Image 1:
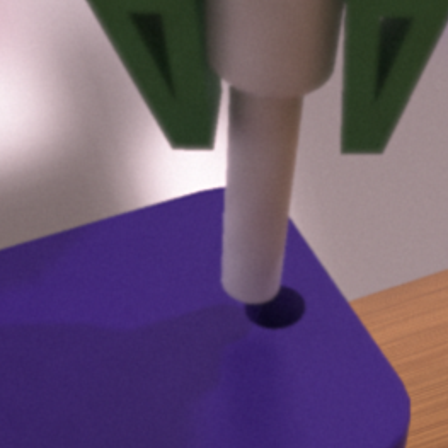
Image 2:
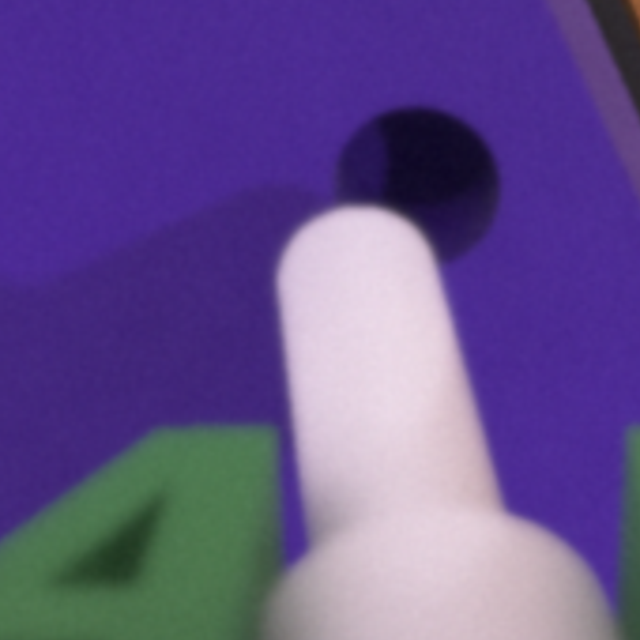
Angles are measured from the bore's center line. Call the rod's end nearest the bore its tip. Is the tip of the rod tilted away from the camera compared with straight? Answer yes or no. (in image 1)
yes
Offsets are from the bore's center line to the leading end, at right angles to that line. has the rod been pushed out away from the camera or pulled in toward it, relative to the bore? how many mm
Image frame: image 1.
pulled in toward the camera, 2 mm
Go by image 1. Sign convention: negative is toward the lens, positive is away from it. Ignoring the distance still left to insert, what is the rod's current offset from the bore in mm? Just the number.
-2
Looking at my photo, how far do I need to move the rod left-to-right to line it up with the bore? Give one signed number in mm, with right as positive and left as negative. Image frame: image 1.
+3 mm
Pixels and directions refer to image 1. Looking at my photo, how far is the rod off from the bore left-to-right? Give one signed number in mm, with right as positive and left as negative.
-3 mm
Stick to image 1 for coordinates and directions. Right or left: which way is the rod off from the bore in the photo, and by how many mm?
Left, 3 mm
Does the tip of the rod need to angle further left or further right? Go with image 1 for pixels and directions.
Further right
